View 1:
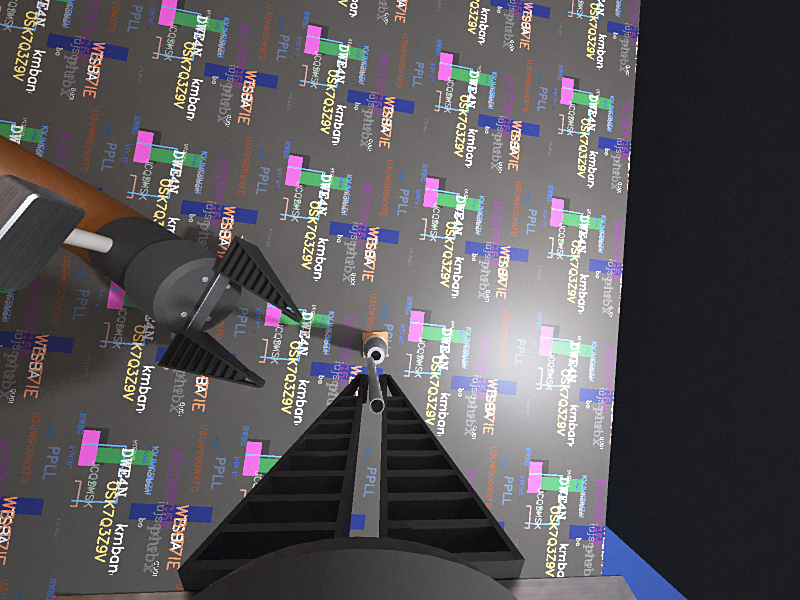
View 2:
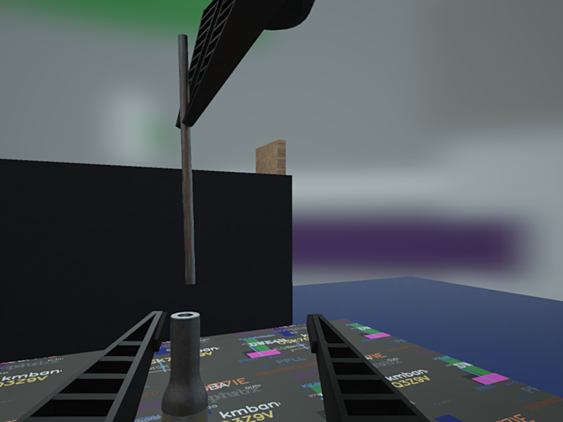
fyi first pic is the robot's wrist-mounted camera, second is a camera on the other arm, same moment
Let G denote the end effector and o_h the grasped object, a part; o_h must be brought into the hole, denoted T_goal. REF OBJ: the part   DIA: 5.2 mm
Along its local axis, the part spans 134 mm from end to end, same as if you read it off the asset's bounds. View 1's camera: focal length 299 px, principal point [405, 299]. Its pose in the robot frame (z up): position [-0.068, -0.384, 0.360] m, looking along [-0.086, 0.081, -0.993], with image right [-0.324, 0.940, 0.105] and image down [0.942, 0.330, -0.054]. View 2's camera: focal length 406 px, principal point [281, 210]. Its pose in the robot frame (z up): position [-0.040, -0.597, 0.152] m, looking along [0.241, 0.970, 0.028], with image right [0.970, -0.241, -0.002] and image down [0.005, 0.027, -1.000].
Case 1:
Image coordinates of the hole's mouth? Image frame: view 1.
[375, 355]

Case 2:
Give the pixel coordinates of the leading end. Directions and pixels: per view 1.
[370, 360]

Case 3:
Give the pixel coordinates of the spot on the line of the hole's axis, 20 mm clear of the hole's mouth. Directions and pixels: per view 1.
[376, 359]

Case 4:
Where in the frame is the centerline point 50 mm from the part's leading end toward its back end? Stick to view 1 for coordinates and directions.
[371, 369]

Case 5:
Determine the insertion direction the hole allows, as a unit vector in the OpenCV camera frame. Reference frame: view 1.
[-0.11, 0.05, 0.99]

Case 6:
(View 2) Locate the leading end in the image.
[190, 283]

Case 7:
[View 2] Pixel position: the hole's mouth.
[185, 315]

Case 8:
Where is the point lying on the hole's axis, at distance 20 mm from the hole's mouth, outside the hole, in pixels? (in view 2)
[185, 277]

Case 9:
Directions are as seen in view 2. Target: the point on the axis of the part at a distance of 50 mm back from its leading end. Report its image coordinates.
[187, 190]

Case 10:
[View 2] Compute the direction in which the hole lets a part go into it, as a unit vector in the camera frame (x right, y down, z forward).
[0.00, 1.00, -0.03]

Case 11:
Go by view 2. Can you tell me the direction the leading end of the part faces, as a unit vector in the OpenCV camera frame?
[0.04, 1.00, -0.04]

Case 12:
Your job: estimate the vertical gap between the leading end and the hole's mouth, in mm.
17.2 mm

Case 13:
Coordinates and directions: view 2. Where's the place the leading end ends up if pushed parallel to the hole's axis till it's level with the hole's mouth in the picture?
[190, 316]

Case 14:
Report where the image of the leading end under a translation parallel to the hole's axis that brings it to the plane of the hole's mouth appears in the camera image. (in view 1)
[370, 357]

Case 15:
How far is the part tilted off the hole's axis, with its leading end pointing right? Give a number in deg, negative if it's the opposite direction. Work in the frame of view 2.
2

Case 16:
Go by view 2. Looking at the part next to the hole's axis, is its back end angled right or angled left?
Left

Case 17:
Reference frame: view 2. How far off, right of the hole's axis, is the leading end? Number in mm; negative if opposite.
2.5

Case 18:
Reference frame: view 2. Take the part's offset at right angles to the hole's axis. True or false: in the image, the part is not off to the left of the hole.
True

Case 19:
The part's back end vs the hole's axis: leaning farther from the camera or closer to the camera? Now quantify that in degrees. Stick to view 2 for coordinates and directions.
Farther, 1°

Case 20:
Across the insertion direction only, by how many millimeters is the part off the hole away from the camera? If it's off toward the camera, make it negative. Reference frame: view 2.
-3.7 mm

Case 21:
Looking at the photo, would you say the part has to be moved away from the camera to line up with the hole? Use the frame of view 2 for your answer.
Yes

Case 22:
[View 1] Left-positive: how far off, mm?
4.3 mm

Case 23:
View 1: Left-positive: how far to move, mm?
-4.3 mm

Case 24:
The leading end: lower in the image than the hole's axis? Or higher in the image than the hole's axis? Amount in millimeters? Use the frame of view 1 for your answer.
Lower, 1.1 mm

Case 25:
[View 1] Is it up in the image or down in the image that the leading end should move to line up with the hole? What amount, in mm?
Up, 1.1 mm
